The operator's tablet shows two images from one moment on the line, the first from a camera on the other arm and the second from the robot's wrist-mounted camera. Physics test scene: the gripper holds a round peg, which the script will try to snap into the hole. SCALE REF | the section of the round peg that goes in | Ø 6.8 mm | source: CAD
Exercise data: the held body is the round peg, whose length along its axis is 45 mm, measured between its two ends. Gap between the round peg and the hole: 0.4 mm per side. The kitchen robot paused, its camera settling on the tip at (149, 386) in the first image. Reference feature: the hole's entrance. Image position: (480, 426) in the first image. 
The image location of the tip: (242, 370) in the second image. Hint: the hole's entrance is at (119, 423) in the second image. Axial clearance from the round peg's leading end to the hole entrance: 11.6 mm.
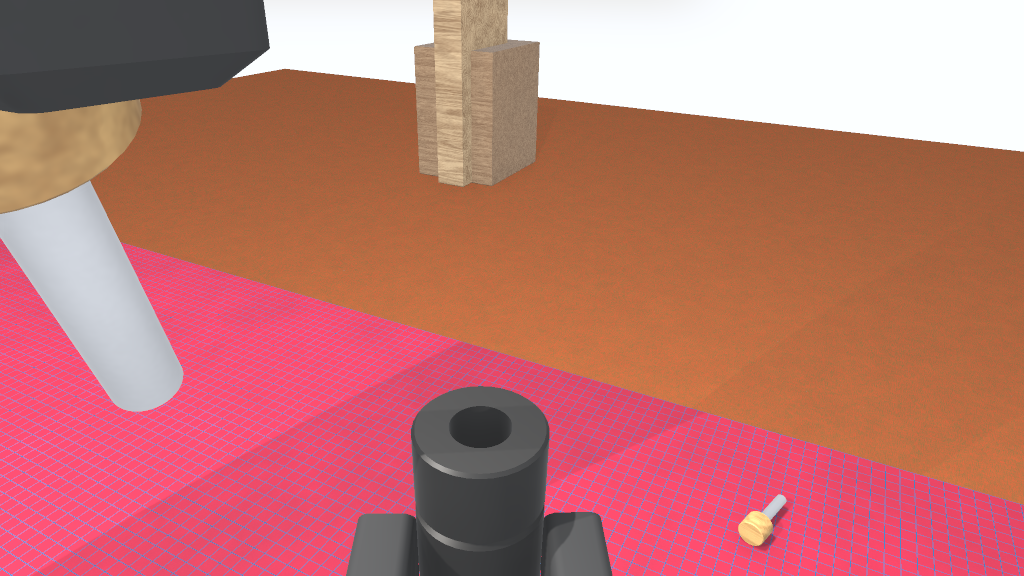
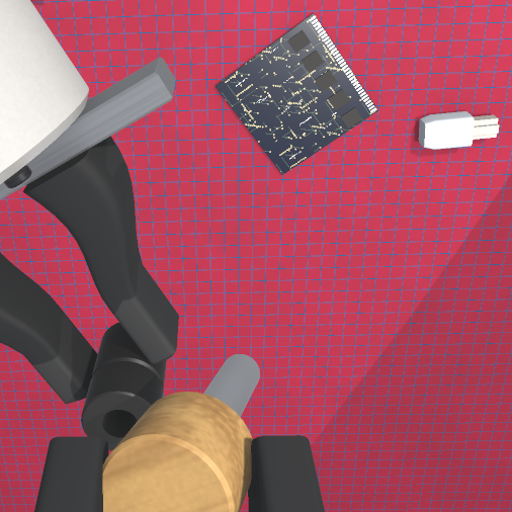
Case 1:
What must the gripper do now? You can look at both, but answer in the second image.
Swing the round peg's rear end 15.3° right and 15.4° away from the camera, pivoting on its tip. Shift the round peg 22.8 mm left and 25.3 mm away from the camera. Then push it straight in.
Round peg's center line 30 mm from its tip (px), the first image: (9, 145)
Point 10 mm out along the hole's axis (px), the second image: (113, 458)
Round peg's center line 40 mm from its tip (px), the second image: (175, 482)
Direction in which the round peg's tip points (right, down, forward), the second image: [0.28, -0.14, 0.95]
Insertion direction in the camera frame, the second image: [0.04, -0.43, 0.90]
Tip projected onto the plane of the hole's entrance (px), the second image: (240, 333)
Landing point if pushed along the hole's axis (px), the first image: (174, 472)

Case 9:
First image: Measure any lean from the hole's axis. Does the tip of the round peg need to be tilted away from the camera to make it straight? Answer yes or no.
no

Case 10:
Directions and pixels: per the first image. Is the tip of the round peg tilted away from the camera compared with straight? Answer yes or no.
yes
